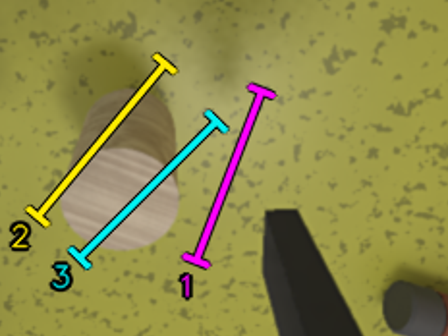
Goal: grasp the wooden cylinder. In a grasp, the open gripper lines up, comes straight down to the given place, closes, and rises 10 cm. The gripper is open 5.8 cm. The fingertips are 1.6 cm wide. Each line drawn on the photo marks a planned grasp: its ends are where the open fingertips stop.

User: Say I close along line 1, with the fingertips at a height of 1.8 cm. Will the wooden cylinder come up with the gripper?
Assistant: No.
